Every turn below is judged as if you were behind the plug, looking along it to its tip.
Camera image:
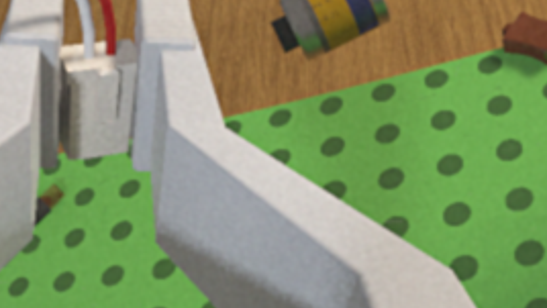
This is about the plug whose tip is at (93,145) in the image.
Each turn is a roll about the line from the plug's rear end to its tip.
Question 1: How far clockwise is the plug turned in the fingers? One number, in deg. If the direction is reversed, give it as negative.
-18
